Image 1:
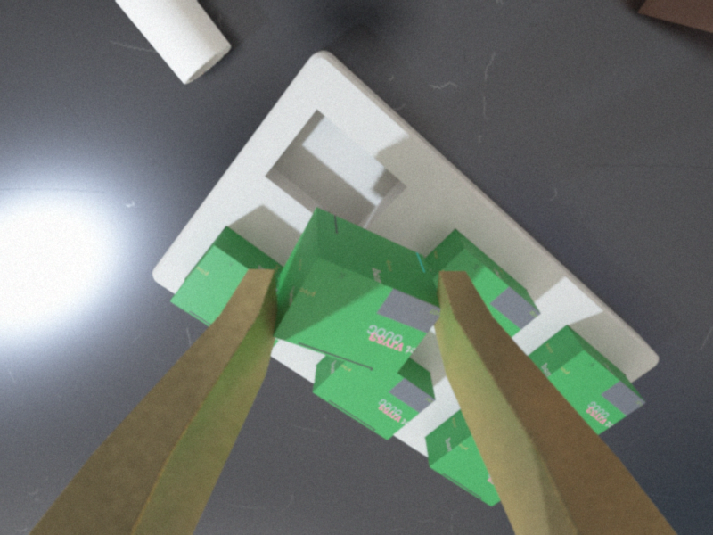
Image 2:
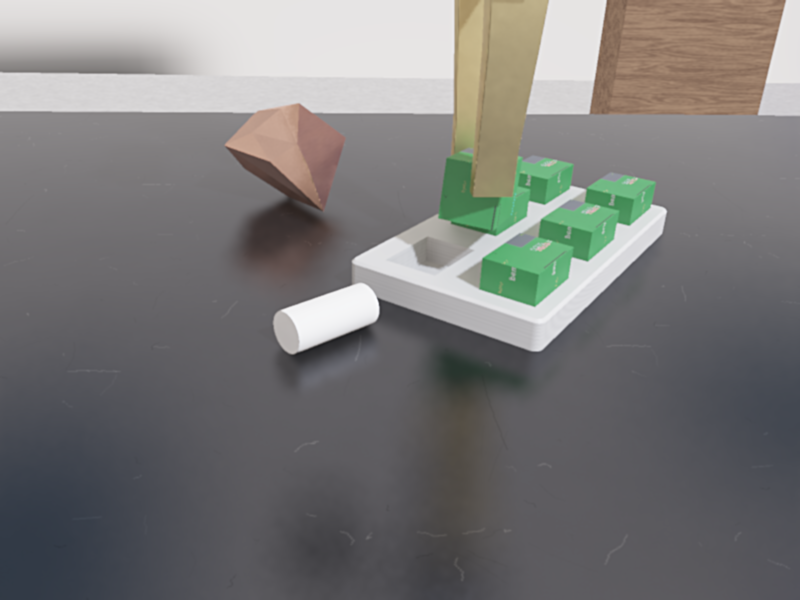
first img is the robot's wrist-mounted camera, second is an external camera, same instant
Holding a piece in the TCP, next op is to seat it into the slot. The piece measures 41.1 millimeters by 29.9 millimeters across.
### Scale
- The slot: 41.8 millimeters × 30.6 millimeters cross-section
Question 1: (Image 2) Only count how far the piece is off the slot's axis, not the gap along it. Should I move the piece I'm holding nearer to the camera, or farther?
I should move it nearer.

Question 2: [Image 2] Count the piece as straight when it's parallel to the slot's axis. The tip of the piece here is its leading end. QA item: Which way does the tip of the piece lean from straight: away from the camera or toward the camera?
The tip leans 6° toward the camera.

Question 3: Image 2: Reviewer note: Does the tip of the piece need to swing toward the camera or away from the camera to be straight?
The tip needs to swing 6° away from the camera.

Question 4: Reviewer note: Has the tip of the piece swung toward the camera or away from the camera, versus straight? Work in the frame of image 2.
The tip has swung 6° toward the camera.

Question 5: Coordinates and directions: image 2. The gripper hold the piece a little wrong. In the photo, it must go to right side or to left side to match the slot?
Left side

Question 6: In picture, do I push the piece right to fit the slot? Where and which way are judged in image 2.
No

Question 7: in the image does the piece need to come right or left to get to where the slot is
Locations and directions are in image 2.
left

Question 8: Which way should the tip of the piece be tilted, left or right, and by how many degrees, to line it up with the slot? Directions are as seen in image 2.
Right, 4 degrees
